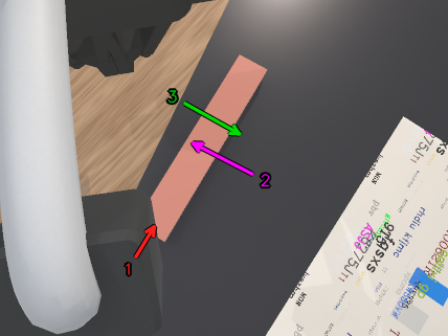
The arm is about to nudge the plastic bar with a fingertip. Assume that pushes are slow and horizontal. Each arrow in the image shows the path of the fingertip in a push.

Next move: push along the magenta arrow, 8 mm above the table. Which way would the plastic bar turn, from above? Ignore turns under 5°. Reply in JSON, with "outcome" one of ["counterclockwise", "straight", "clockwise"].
{"outcome": "clockwise"}
